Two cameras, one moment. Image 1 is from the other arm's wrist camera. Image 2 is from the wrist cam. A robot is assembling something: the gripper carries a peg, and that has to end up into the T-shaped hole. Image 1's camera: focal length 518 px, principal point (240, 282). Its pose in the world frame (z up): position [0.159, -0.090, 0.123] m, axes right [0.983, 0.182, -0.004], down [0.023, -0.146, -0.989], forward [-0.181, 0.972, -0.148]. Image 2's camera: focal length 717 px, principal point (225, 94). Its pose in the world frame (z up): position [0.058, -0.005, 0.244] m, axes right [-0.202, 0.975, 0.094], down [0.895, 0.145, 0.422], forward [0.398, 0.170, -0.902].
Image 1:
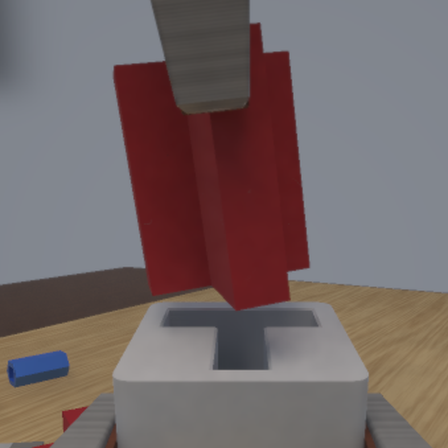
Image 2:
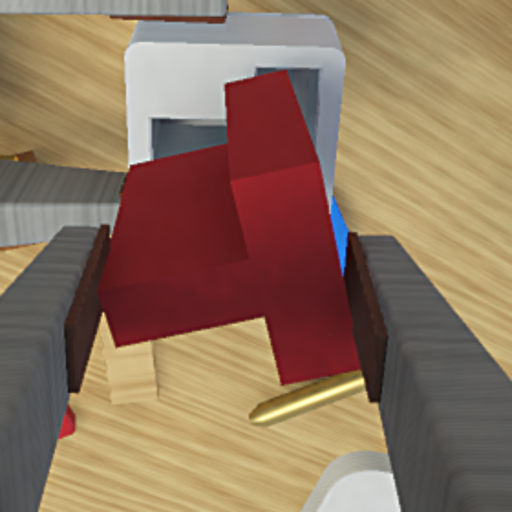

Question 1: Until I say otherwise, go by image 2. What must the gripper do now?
Tilt the peg's tail end 2° to the left and 7° away from the viewer, pivoting on its leading end. Turn it 14° clockwise, as seen from its tail end. Move the peg 2.8 mm to the right. Then guide it straight in.
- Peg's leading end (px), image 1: (239, 286)
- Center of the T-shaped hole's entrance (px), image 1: (240, 333)
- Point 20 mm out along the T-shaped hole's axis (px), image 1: (240, 251)
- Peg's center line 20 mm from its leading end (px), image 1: (227, 197)
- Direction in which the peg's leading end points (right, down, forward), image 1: [0.13, 0.97, 0.22]
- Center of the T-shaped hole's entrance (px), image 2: (232, 142)
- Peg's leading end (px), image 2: (219, 168)
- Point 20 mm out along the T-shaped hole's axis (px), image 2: (231, 187)
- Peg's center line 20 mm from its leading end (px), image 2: (220, 209)
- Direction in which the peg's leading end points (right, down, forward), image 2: [-0.02, -0.31, 0.95]
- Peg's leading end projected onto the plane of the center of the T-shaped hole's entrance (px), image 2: (220, 141)
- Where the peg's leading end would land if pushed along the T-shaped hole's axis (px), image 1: (239, 338)
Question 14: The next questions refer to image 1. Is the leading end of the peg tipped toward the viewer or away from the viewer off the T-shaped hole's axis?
Toward
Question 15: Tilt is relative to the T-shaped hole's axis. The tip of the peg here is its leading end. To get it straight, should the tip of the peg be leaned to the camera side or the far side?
Lean it 2° to the far side.
